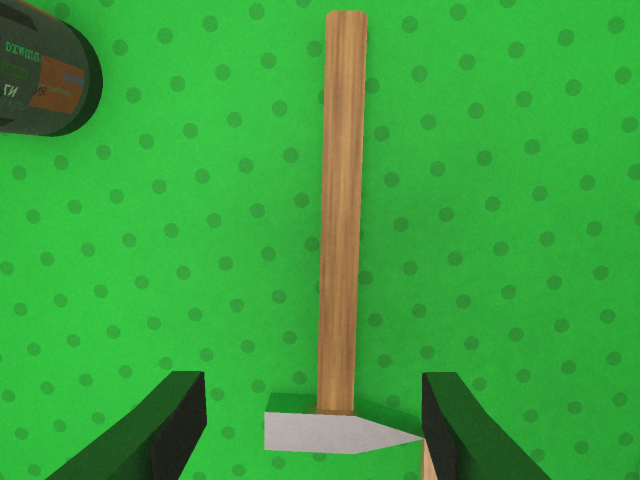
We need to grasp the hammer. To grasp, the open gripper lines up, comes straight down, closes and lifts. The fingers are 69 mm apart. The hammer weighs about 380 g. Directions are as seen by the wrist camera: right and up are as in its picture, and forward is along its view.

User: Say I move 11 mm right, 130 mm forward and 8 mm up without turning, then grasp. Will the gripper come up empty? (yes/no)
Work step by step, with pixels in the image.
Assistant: Open fingertips: [276, 312] and [393, 311]
Their height above the table: 8 mm
Way in: clear.
The fingers overlap it by 10 mm from their tips.
Width at the pads: 21 mm
Once gripped, the pads press on it head-on.
Weight: about 380 g
Center of mass: [330, 397], 52 mm horizontally from the middle of where it's gripped
The pads can hold that.
Answer: no

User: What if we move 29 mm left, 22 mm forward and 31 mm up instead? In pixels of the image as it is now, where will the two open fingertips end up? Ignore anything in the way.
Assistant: [141, 292] and [327, 291]

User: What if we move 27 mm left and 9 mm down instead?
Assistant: [122, 424] and [335, 426]

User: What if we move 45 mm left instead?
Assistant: [65, 397] and [278, 399]

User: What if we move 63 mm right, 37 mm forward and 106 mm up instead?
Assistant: [385, 102] and [561, 98]
